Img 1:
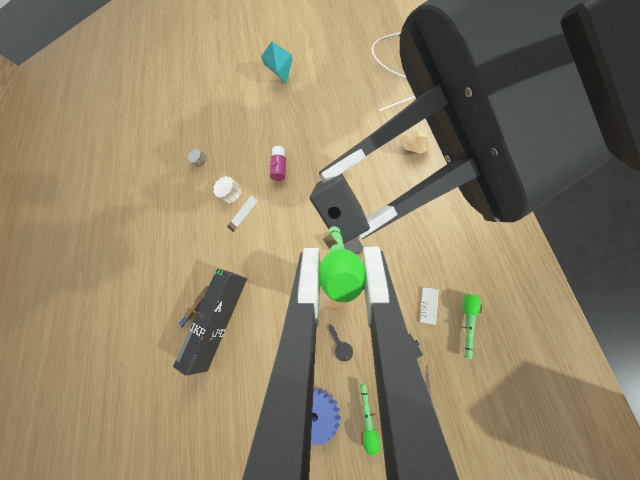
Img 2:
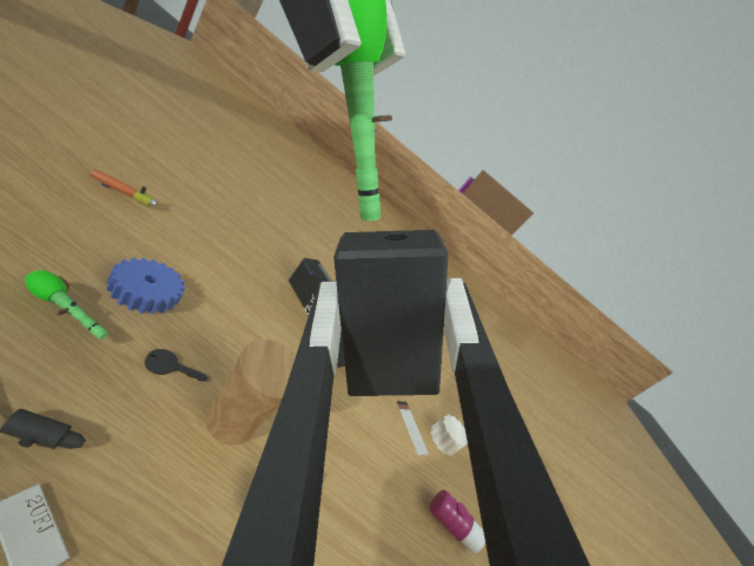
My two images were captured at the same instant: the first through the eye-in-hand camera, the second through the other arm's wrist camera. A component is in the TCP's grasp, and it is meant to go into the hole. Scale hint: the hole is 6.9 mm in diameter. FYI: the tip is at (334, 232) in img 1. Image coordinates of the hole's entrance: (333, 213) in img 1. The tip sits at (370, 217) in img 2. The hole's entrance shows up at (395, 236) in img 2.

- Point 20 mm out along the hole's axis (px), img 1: (333, 223)
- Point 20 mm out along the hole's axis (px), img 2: (395, 168)
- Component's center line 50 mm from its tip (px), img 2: (352, 17)
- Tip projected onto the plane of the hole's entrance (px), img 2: (371, 232)
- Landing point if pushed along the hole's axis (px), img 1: (334, 229)

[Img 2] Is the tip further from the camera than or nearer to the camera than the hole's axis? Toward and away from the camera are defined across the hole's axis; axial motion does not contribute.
Further

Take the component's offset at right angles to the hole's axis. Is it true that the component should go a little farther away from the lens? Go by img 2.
No

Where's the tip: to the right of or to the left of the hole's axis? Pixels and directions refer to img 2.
Left

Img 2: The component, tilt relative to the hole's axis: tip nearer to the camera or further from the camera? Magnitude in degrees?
Further, 3 degrees

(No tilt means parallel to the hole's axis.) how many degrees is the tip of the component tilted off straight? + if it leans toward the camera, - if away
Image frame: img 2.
-3°

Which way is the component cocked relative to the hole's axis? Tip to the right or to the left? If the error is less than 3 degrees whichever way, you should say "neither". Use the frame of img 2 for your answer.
neither

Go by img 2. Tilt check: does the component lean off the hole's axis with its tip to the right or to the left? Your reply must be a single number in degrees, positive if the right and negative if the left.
+2
